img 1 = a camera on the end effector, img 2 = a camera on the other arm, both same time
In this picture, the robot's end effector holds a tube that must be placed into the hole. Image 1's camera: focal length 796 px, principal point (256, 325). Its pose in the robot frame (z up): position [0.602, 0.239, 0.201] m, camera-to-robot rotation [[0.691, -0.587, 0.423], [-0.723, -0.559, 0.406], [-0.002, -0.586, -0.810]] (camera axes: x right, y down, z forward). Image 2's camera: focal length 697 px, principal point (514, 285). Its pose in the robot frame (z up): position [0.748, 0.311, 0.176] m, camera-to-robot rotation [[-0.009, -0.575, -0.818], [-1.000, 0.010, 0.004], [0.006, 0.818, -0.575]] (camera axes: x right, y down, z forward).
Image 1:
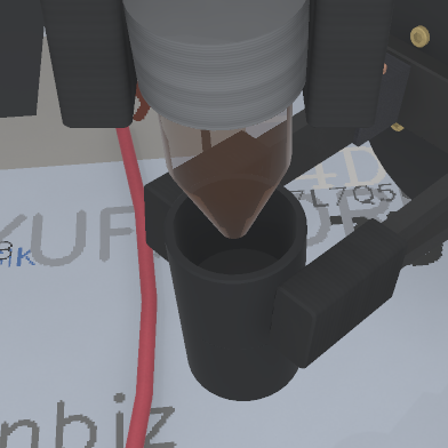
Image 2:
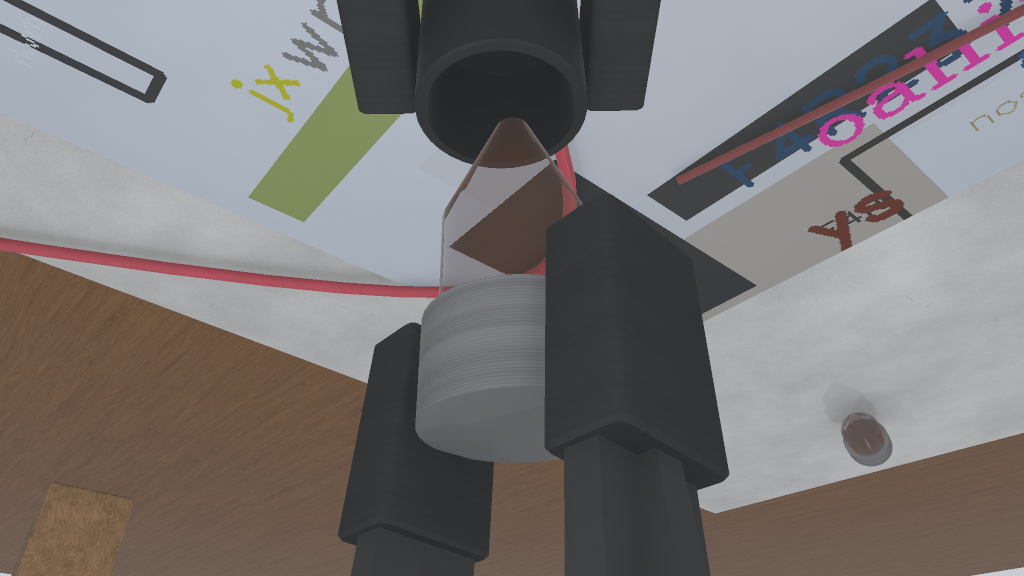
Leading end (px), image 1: (234, 227)
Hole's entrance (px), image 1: (235, 224)
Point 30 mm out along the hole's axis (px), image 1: (225, 99)
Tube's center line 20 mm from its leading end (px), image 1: (228, 148)
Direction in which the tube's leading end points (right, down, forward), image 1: [0.03, 0.55, 0.84]
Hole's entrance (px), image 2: (501, 111)
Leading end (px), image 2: (512, 129)
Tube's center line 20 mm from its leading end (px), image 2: (515, 231)
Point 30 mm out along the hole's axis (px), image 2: (503, 271)
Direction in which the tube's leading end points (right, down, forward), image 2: [-0.02, -0.85, 0.53]
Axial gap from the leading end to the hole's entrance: 2.0 mm
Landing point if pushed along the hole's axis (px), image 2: (512, 120)
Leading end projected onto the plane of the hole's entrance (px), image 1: (234, 234)
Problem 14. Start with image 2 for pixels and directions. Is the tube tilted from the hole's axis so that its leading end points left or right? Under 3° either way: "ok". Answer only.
ok
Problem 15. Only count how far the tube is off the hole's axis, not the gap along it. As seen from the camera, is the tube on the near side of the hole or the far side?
far
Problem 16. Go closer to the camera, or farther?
Closer.
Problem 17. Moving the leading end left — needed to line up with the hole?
Yes
